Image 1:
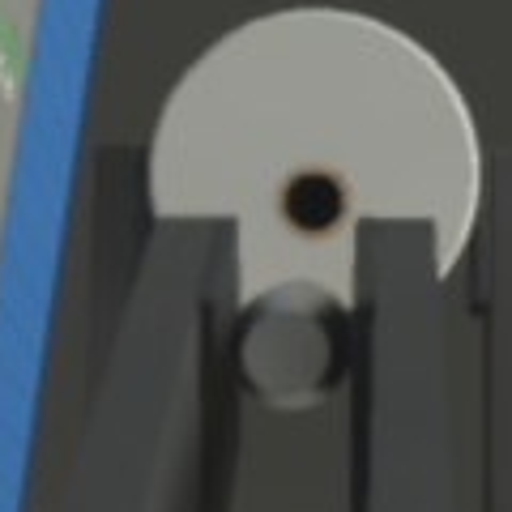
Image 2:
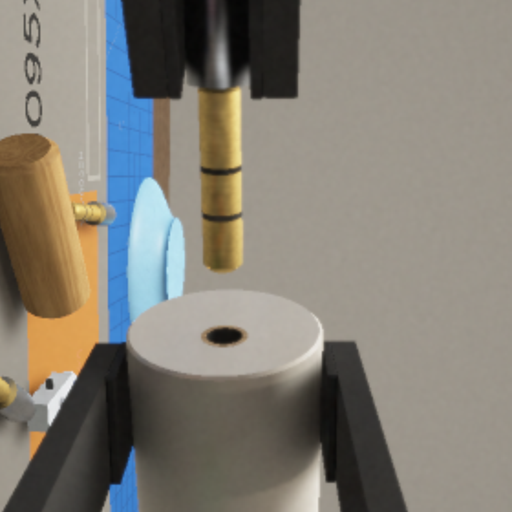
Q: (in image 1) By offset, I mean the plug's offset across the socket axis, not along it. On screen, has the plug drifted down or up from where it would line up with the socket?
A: Down
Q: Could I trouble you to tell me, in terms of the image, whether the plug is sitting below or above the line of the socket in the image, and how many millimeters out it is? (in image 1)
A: Below, 12.1 mm
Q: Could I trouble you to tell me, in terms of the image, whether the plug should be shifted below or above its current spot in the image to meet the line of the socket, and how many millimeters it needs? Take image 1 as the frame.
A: Above, 12.1 mm
